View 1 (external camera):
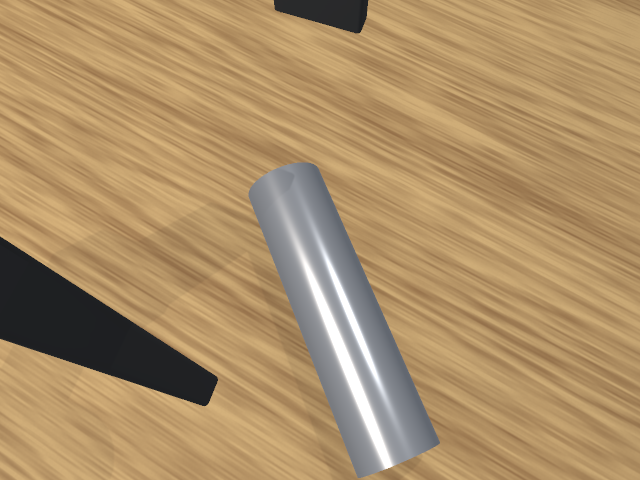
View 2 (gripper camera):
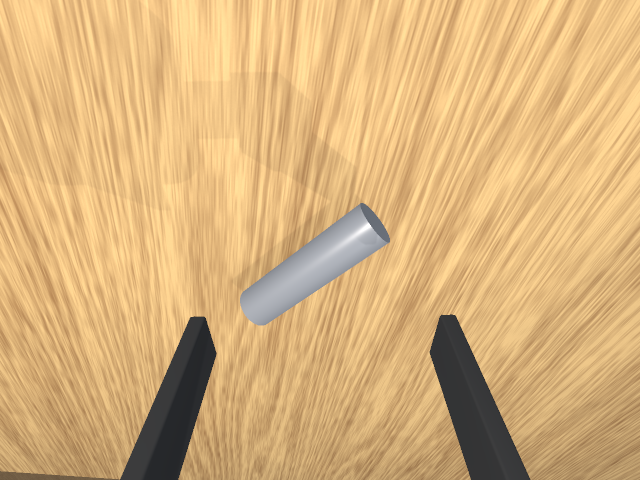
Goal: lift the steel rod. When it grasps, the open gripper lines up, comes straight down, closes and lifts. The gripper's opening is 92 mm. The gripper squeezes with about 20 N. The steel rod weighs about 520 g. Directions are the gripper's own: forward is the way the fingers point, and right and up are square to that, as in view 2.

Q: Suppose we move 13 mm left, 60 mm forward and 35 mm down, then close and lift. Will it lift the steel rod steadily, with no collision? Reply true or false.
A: false
